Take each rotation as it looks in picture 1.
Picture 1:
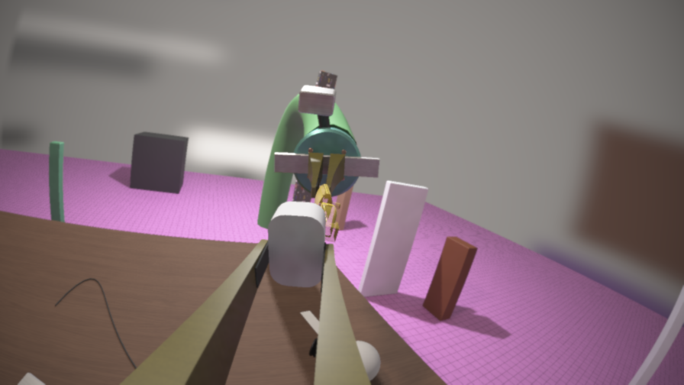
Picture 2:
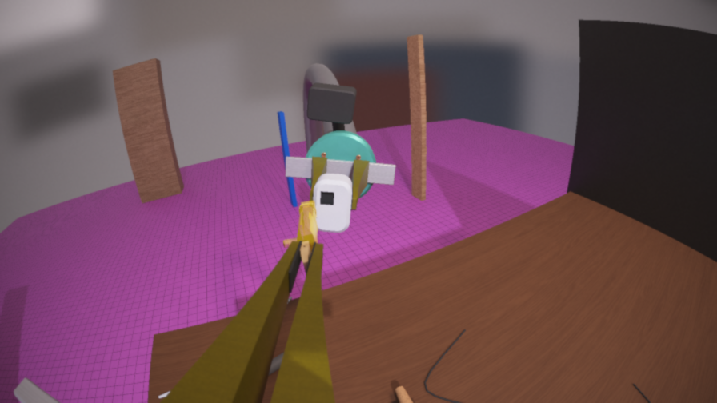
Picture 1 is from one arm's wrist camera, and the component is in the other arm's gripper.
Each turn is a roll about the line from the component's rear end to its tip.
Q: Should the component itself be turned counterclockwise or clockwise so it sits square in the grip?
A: counterclockwise
